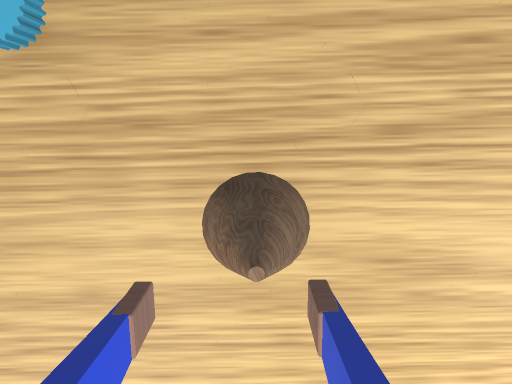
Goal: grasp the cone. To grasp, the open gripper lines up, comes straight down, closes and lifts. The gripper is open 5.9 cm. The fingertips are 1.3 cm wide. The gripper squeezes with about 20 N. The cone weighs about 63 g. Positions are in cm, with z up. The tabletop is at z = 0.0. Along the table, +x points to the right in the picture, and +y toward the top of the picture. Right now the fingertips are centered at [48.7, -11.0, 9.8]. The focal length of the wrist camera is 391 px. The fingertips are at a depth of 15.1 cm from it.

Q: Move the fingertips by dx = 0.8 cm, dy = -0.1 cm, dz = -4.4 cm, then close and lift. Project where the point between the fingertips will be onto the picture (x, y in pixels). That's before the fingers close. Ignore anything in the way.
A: [252, 260]

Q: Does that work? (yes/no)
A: yes

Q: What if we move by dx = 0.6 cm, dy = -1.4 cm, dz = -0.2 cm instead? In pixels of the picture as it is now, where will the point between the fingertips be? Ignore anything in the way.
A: [245, 330]

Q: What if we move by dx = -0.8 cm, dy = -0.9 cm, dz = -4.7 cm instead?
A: [220, 273]

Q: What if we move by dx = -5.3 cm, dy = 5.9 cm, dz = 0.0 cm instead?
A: [81, 147]

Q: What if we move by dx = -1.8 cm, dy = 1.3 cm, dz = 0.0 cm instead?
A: [183, 268]
